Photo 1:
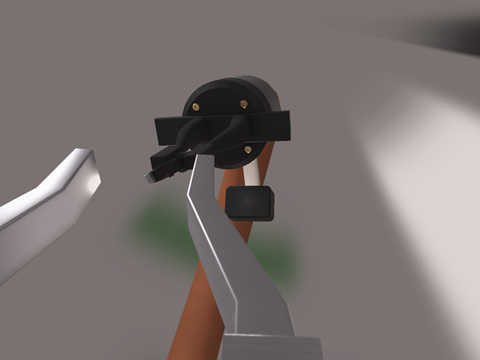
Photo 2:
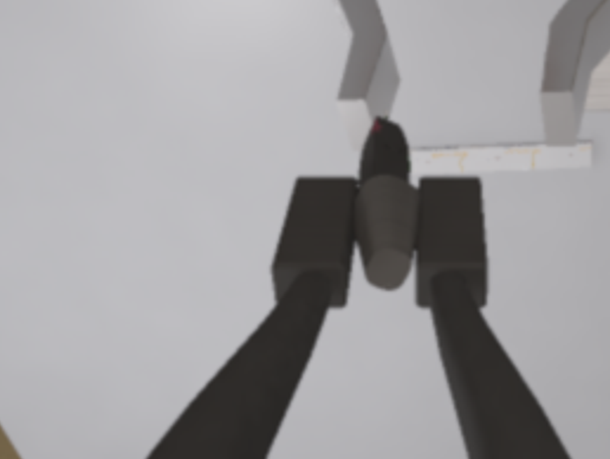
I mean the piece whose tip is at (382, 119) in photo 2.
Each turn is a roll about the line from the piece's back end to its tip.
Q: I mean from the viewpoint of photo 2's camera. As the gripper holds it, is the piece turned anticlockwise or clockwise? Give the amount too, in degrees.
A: 25 deg clockwise
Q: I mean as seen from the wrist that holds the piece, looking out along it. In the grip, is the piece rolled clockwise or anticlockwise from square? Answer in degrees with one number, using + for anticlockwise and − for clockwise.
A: -25
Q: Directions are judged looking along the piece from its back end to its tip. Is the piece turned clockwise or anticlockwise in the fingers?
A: clockwise
